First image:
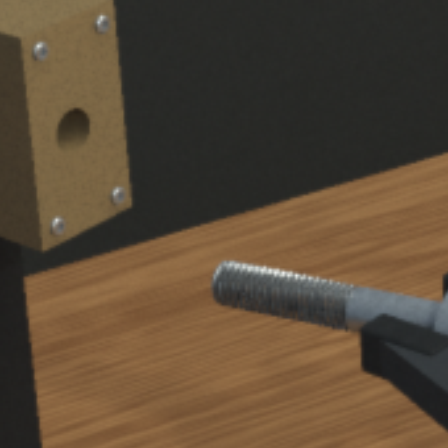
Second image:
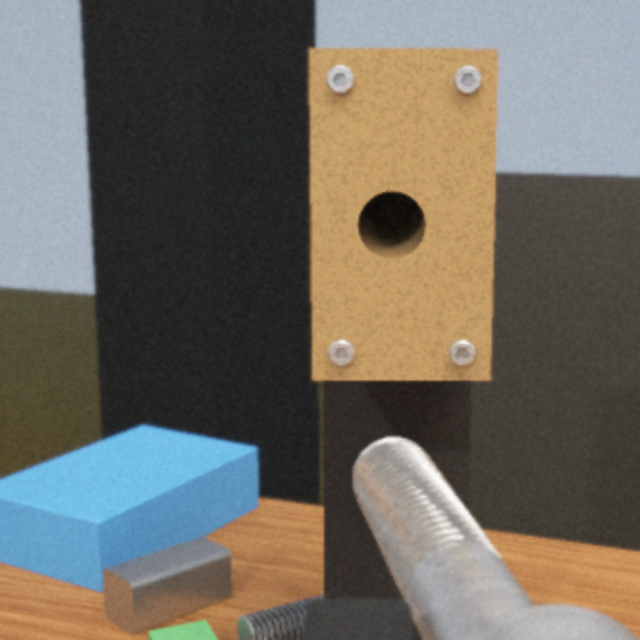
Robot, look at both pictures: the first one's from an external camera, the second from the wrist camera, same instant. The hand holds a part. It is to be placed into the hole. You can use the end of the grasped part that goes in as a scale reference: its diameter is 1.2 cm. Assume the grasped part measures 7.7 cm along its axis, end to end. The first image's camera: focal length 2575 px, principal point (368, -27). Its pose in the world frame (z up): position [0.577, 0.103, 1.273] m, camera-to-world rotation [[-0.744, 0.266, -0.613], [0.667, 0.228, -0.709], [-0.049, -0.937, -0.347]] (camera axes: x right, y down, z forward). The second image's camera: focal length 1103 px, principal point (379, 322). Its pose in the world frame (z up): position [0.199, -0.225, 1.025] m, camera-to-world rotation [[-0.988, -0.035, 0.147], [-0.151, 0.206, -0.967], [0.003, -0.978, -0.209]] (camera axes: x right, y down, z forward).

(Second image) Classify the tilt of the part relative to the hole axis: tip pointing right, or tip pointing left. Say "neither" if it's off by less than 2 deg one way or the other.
left
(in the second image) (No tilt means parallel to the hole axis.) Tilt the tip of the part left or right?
Right
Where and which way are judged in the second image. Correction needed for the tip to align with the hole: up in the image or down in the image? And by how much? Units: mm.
up, 30 mm
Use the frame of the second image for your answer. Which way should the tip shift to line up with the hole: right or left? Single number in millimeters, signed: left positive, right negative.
0
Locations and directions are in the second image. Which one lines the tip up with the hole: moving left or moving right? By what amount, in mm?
0 mm
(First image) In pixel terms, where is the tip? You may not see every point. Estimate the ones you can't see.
(222, 282)
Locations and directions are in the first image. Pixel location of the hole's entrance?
(73, 131)
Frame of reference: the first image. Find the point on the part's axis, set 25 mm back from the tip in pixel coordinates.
(306, 299)
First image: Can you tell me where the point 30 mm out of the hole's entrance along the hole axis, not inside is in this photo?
(154, 156)
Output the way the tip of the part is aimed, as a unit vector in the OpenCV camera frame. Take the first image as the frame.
[-0.87, -0.11, 0.48]
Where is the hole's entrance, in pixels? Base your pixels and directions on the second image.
(391, 225)
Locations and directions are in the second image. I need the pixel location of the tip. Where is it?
(391, 475)
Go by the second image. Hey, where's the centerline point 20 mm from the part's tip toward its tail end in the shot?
(421, 525)
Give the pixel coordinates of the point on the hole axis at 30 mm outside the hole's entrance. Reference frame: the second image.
(393, 248)
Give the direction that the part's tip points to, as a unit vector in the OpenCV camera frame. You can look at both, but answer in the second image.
[-0.18, -0.19, 0.97]
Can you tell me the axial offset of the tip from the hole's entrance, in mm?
51 mm
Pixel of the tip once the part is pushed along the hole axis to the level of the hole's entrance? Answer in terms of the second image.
(388, 381)
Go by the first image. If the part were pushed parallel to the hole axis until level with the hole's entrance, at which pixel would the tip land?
(81, 233)
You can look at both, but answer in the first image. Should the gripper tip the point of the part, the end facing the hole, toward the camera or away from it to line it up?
Away from it
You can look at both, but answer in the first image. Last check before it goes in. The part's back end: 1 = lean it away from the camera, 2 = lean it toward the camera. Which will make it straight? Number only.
2
